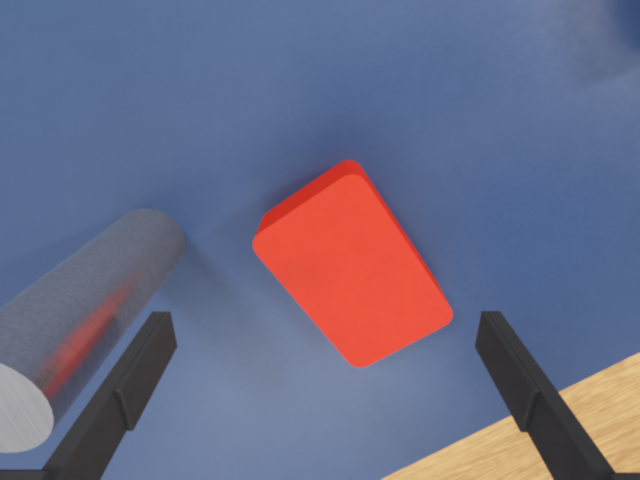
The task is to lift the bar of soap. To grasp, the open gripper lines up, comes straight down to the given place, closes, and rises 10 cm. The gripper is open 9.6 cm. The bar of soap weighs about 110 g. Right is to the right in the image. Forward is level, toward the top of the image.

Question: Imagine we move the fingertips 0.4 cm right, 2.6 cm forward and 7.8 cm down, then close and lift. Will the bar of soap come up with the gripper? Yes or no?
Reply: No
